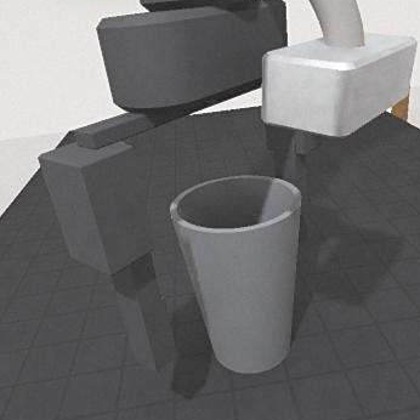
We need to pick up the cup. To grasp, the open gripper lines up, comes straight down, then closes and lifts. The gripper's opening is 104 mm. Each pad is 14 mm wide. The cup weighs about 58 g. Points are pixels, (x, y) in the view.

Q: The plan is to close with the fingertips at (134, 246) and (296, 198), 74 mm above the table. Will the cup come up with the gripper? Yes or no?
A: No
